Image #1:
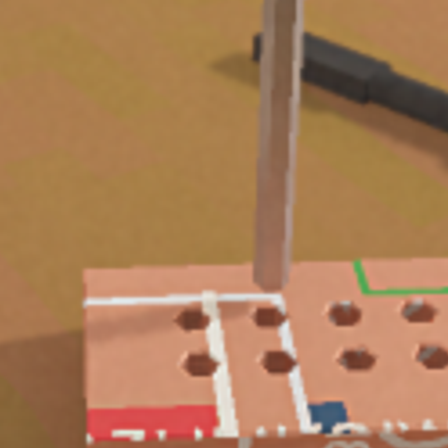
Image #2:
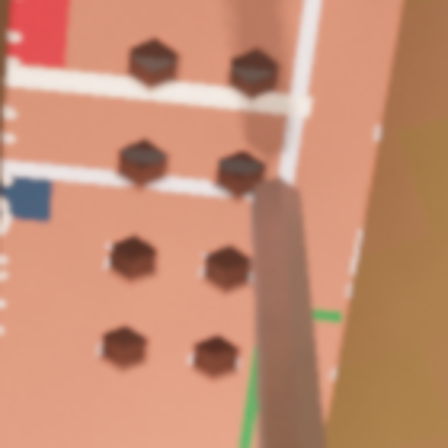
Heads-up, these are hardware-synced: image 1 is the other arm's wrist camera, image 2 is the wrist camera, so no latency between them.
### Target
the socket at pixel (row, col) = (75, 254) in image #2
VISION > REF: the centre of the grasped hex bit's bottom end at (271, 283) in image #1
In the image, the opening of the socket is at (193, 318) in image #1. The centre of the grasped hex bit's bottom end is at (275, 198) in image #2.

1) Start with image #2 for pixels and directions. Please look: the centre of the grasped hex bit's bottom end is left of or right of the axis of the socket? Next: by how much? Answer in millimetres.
right, 1.3 mm
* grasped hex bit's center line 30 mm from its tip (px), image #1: (280, 81)
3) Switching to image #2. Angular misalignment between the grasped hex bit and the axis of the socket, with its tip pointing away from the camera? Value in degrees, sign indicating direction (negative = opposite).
0.7
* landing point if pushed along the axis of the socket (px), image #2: (274, 185)
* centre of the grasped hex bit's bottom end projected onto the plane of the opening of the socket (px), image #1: (270, 300)
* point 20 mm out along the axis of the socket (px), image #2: (257, 166)
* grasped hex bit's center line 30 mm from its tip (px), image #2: (286, 369)
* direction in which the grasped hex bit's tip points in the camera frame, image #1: [0.02, 0.85, 0.53]
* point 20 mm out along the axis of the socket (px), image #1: (196, 189)
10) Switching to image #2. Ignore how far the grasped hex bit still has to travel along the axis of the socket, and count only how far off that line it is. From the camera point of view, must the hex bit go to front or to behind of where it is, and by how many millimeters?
To front, 10.8 mm
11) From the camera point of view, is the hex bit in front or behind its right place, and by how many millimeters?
Behind, 10.8 mm
